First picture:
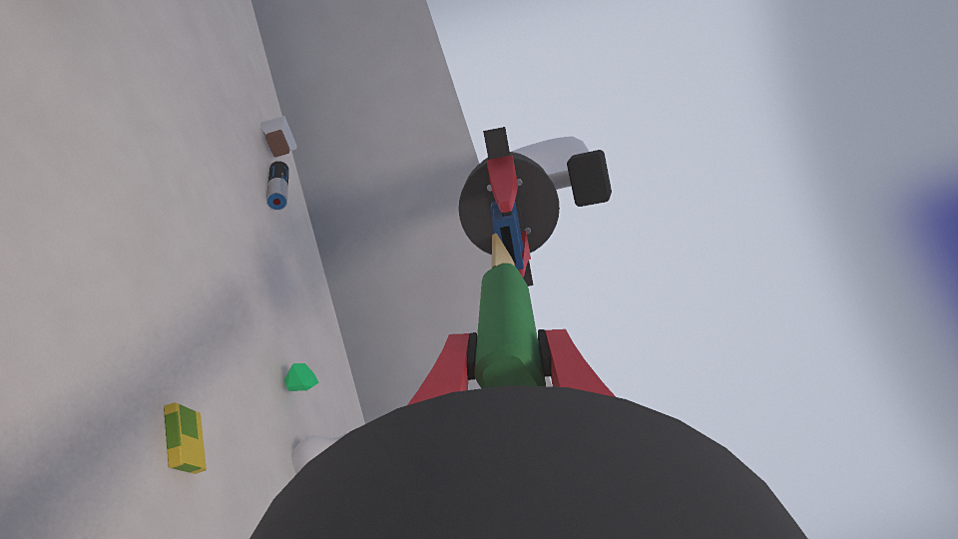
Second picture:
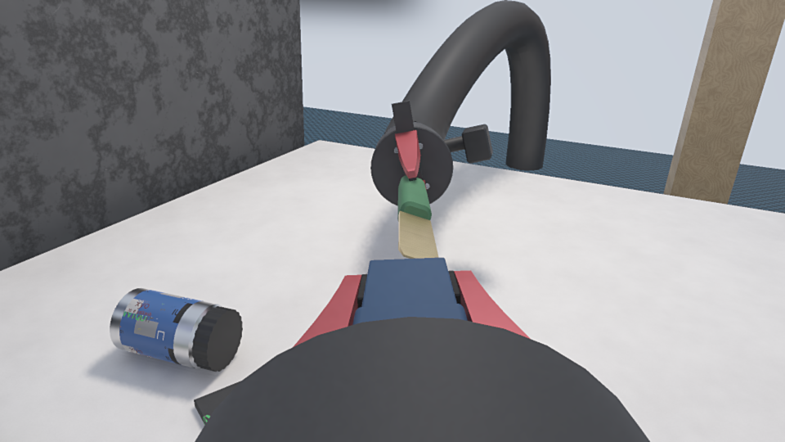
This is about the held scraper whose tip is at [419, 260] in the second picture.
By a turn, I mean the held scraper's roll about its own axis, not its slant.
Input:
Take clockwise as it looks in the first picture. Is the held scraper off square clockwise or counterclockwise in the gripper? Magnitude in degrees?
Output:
28° counterclockwise
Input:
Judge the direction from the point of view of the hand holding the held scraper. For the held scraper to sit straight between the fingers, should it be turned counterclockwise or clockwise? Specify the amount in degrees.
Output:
28° clockwise
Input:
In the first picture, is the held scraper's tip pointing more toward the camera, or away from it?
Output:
away
